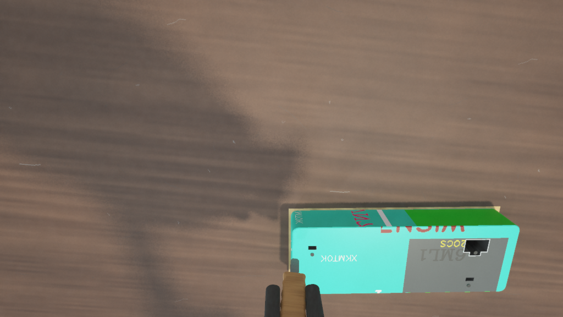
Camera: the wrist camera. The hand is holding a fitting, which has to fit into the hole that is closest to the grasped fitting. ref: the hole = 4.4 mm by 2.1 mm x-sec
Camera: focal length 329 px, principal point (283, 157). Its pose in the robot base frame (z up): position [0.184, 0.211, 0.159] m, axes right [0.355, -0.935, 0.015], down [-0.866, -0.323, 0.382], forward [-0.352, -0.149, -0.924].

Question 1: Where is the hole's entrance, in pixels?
(312, 247)

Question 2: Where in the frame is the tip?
(294, 259)

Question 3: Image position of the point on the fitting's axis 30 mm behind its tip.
(293, 304)

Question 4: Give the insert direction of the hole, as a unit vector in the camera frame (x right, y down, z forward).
[-0.01, -0.31, 0.95]

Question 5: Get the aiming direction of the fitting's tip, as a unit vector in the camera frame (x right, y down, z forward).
[0.05, -0.32, 0.95]

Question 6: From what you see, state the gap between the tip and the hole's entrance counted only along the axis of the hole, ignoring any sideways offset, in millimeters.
9 mm

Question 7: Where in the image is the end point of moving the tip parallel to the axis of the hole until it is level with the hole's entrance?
(294, 248)

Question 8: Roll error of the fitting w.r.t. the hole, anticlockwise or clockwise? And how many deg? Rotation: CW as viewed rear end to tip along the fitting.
Unclear from this view: probably between 31° clockwise and 4° anticlockwise. A closer look or another angle would help.

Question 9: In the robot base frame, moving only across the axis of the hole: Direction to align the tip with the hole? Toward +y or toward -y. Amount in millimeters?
-y, 9 mm

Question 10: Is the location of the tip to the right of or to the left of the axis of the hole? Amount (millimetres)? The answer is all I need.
Left, 9 mm

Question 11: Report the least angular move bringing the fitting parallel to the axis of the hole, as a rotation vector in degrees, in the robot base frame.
[4, 2, 0]

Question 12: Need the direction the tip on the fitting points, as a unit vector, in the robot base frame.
[-0.04, -0.09, -1.00]

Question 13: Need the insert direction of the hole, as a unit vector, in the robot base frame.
[-0.07, -0.03, -1.00]

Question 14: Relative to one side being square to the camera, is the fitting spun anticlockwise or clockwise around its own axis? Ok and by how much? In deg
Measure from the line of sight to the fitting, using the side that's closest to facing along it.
Hard to tell from this view: somewhere between 10° clockwise and 25° anticlockwise. A closer look or another angle would help.

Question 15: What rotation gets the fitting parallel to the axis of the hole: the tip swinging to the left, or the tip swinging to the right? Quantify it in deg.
Left, 4°

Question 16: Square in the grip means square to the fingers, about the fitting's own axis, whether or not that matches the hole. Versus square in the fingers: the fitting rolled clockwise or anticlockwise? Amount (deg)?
Can't tell exactly from this view: somewhere between 37° clockwise and 2° clockwise. I'd look again from closer, or from another side.

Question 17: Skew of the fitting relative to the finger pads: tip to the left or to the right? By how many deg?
Right, 4°

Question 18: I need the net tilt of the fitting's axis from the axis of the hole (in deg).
4°
